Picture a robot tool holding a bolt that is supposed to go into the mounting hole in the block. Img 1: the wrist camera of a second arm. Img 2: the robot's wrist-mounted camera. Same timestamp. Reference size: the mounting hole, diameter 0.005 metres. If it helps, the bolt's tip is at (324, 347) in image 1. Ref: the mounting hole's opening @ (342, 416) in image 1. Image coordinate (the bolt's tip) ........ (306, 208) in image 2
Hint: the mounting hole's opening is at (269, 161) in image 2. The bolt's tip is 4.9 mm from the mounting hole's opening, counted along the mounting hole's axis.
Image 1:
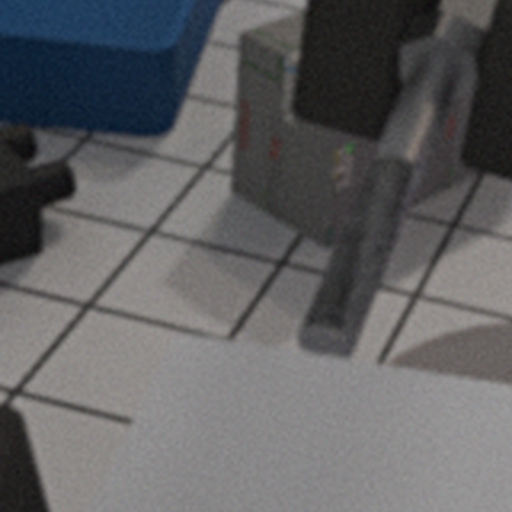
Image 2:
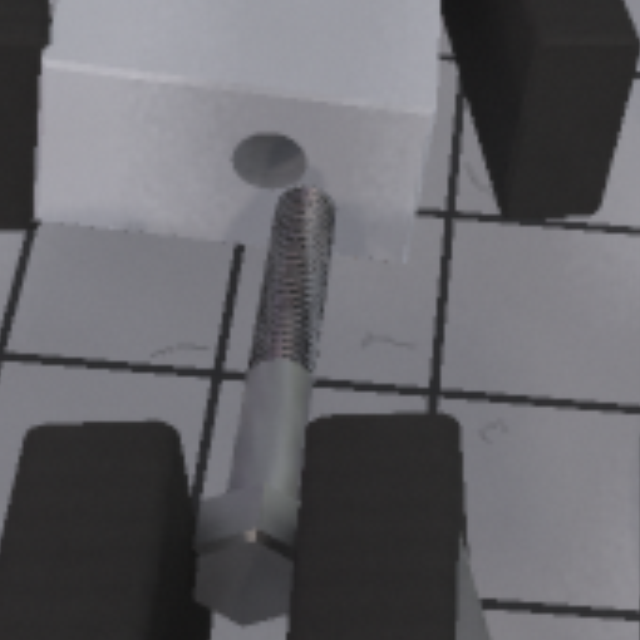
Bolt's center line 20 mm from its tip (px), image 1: (408, 139)
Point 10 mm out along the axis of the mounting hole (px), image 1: (385, 306)
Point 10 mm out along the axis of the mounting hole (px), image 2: (254, 266)
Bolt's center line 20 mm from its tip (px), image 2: (273, 425)
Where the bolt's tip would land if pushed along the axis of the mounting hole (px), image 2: (311, 158)
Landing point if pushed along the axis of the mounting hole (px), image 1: (301, 402)
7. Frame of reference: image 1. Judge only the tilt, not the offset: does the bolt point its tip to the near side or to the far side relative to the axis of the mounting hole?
Far side
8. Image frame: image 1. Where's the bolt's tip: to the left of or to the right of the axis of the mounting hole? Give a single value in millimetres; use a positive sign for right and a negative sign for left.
-2.8
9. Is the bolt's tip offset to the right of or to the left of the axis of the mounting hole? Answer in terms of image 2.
Right
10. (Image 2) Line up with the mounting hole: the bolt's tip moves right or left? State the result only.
Left
